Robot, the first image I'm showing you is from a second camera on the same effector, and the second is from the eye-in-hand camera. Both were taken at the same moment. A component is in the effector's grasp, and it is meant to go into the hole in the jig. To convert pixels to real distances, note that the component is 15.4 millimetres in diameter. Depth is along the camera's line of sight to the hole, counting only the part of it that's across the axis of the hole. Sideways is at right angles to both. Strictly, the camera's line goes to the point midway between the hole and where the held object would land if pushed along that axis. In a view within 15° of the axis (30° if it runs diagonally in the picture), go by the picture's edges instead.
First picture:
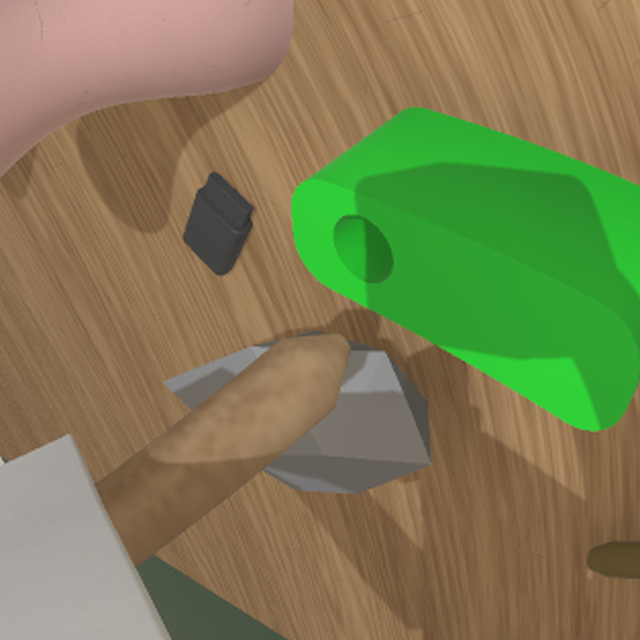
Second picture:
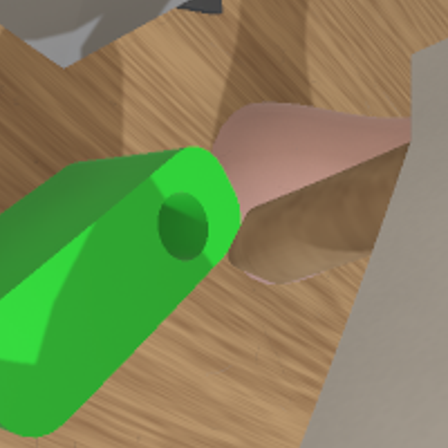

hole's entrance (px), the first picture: x=362, y=249
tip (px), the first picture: x=342, y=343
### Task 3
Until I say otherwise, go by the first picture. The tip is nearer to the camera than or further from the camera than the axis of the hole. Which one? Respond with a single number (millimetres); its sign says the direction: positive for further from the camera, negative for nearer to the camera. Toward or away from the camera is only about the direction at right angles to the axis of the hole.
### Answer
-7.4
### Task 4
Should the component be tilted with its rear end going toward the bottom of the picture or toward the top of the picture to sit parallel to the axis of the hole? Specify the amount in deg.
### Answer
0 degrees
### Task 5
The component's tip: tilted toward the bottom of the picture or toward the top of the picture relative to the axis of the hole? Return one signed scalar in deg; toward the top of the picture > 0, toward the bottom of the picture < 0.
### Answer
0
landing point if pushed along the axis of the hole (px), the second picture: x=148, y=258
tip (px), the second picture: x=235, y=257
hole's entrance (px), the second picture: x=183, y=226
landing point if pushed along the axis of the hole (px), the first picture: x=414, y=275
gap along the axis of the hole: 25.3 mm
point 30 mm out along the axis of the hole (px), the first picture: x=272, y=324
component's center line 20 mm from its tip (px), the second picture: x=316, y=228
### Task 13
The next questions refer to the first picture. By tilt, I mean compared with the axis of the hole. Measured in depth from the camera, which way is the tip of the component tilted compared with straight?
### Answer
Toward the camera
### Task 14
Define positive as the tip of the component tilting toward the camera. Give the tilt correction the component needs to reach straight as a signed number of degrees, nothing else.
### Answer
-13
